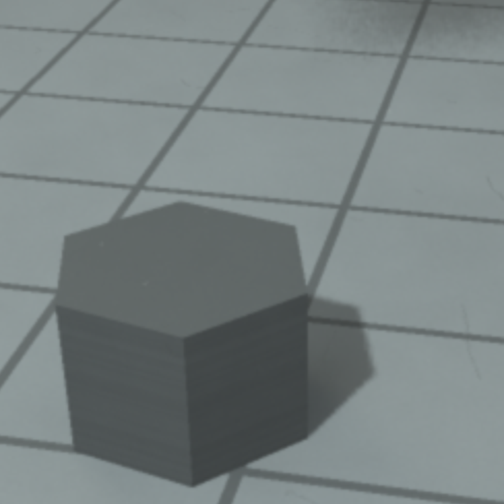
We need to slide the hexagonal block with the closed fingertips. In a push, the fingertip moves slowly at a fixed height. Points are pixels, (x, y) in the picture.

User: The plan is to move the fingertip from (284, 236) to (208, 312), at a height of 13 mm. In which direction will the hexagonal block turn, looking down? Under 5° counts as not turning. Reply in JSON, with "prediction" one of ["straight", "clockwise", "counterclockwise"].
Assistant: {"prediction": "straight"}
